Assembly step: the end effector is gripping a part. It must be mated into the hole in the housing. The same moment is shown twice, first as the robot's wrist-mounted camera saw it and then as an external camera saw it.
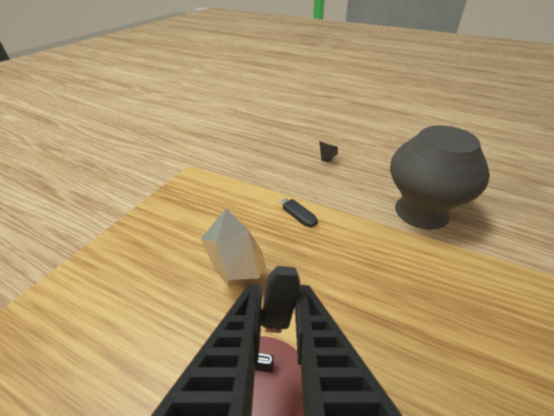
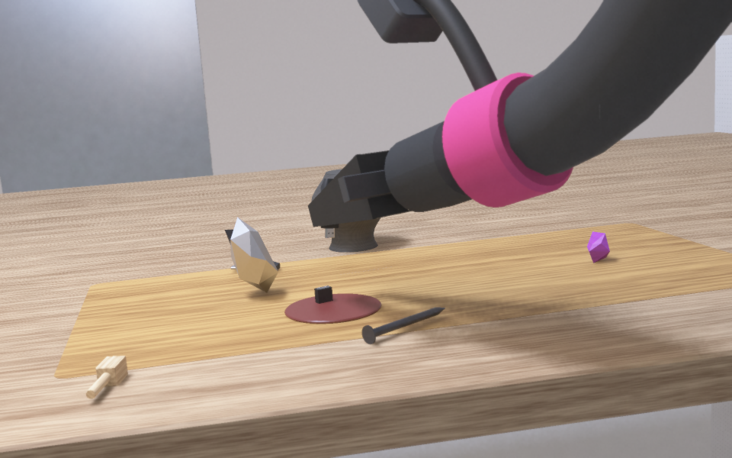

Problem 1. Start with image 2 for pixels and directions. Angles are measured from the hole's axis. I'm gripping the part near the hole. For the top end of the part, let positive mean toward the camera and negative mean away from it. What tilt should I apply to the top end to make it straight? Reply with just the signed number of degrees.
7

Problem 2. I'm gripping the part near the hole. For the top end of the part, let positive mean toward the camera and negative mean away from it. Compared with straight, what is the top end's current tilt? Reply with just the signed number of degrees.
-7

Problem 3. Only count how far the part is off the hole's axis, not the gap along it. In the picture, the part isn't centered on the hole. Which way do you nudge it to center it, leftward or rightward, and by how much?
Leftward, 8 mm

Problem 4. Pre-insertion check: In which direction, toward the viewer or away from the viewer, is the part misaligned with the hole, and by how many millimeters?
Away from the viewer, 2 mm

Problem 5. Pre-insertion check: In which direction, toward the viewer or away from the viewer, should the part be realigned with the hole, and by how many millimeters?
Toward the viewer, 2 mm

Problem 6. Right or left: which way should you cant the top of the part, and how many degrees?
Left, 5 degrees

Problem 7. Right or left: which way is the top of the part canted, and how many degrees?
Right, 5 degrees

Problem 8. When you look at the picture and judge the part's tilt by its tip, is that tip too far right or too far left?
The tip is too far left.
